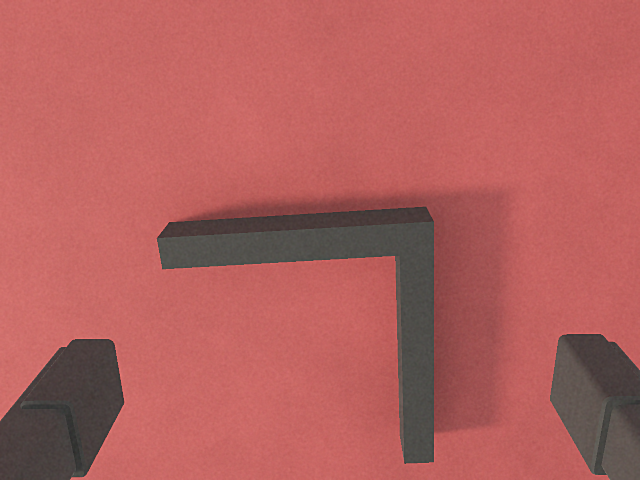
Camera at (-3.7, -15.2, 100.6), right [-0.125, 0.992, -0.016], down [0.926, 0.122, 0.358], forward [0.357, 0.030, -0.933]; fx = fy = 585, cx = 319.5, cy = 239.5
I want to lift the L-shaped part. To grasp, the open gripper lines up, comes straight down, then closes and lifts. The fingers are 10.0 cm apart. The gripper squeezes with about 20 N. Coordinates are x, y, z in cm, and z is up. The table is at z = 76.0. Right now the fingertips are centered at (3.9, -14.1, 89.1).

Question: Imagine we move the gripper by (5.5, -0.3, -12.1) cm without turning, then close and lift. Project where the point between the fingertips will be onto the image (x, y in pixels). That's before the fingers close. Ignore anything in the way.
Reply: (309, 321)

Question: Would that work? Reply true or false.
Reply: false

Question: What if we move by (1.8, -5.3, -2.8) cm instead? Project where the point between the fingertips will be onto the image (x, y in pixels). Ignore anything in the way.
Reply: (139, 348)

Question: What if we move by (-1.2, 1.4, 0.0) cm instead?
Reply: (403, 334)

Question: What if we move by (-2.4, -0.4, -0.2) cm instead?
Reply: (329, 271)

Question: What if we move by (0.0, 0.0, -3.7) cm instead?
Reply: (333, 298)
